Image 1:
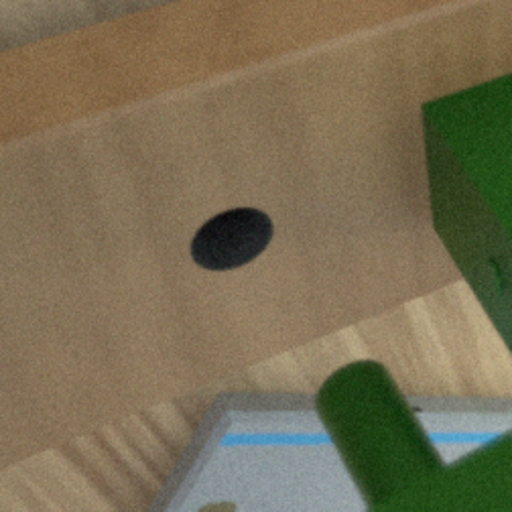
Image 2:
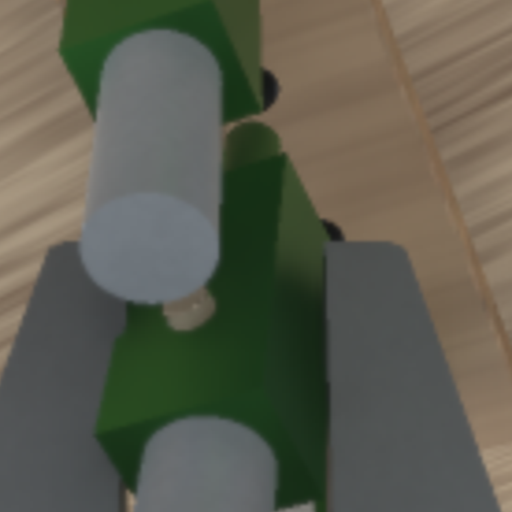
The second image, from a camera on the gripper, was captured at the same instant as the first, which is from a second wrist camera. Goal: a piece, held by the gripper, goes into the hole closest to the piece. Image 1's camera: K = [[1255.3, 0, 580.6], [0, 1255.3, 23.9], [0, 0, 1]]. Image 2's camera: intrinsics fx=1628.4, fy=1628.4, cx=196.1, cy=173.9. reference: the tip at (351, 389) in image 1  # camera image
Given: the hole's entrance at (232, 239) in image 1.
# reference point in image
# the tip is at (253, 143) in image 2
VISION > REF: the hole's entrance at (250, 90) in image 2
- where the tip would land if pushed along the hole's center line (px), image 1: (278, 236)
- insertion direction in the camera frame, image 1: [-0.48, -0.55, 0.68]
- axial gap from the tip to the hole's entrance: 12 mm
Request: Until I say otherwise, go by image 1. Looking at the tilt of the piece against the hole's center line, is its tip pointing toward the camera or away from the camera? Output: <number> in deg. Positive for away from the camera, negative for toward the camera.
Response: 4
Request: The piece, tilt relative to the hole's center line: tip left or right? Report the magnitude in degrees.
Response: left, 3 deg
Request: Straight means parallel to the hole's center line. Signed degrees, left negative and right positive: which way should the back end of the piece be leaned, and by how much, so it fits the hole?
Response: -3°
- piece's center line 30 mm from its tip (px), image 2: (216, 419)
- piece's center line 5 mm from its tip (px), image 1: (391, 459)
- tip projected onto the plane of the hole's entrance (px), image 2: (251, 60)
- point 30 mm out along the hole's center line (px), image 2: (252, 331)
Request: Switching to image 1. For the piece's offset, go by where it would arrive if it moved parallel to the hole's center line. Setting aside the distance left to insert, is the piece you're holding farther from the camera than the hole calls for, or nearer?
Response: Farther
